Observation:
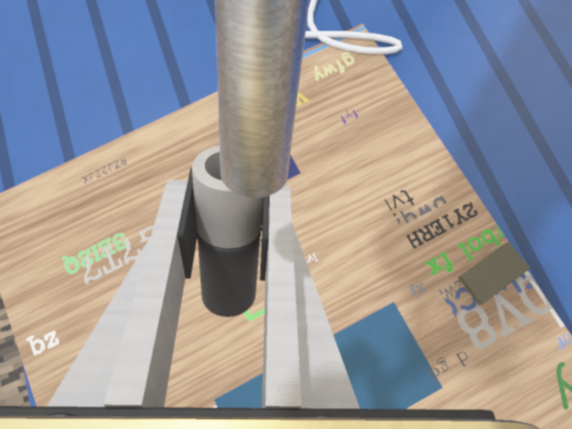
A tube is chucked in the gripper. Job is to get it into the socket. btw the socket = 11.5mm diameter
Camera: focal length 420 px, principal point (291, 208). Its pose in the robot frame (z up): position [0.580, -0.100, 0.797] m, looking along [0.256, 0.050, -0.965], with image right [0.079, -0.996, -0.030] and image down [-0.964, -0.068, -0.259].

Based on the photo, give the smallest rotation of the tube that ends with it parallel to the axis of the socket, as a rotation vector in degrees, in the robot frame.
[0, 4, 0]
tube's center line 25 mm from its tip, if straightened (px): (263, 13)
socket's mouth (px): (229, 165)
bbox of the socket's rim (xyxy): [204, 150, 254, 181]
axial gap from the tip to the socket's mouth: 17.9 mm
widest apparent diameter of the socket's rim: 50 px
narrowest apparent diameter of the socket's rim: 31 px
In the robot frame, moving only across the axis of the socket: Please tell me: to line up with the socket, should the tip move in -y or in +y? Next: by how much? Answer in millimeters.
+y, 8.4 mm
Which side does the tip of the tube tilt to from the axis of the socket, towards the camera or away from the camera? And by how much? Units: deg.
away, 4°
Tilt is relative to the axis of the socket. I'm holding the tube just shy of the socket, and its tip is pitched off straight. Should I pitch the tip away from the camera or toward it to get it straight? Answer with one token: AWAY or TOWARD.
TOWARD
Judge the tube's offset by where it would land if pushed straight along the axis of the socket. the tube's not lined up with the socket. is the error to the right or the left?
to the right
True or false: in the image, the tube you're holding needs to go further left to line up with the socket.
True
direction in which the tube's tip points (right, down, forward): [-0.10, 0.67, 0.73]
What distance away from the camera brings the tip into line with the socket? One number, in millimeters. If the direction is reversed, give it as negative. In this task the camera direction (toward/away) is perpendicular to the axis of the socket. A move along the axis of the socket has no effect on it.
24.5
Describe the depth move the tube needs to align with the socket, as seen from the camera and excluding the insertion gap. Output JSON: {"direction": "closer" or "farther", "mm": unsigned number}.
{"direction": "farther", "mm": 24.5}
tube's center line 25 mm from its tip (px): (261, 18)
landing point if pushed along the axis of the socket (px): (250, 245)
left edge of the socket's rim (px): (204, 164)
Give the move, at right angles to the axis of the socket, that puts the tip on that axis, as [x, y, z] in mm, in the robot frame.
[20.4, 8.4, -11.7]
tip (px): (254, 173)
